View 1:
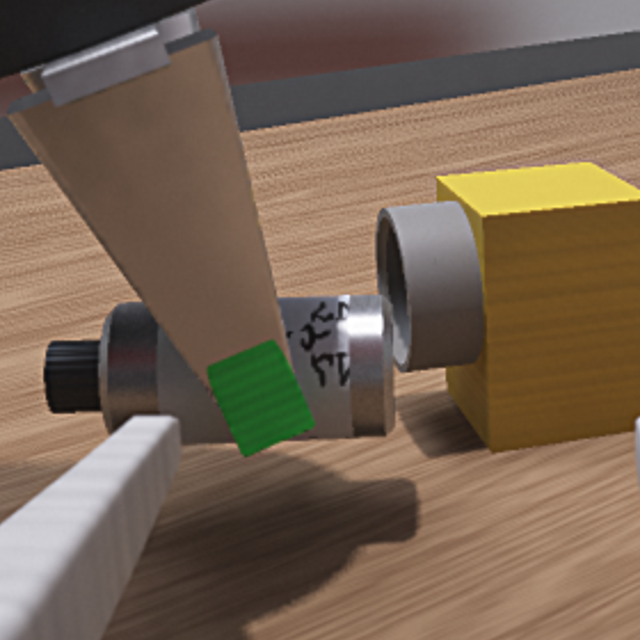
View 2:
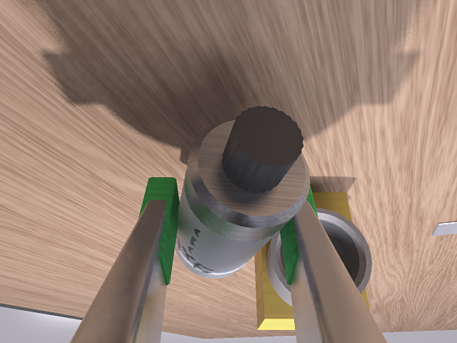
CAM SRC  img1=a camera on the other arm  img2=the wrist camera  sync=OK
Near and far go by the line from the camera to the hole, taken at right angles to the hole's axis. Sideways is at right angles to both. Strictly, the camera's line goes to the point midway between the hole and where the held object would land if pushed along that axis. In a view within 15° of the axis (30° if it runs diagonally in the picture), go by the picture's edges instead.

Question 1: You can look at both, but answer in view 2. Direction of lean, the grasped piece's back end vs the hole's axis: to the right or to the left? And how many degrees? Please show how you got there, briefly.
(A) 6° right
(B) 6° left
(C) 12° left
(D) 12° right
Leading end at [212, 239]
50 mm back along its center line: [245, 179]
If it were straight, that would be at [204, 172]
The difference has a component of 39.0 px to the right
At about 3.88 px/mm, that's 39.0 / 3.88 = 10.1 mm
Its back end leans asin(10.1 / 50) = 12° that way, so its leading end points to the left
=> D
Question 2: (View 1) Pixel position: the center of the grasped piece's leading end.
[393, 365]
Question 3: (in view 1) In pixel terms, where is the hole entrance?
[392, 290]
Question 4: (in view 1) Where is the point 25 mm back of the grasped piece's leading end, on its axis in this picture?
[273, 369]
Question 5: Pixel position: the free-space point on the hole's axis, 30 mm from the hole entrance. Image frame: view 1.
[266, 305]
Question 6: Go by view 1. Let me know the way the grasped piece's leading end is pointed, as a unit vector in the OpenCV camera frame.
[1.00, -0.03, 0.09]
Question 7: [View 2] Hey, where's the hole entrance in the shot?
[320, 253]
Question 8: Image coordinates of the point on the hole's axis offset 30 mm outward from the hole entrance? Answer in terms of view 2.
[342, 225]
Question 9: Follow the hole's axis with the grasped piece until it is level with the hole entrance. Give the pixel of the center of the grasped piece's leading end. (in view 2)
[213, 246]
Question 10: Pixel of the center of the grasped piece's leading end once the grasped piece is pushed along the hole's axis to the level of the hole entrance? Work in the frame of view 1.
[434, 359]
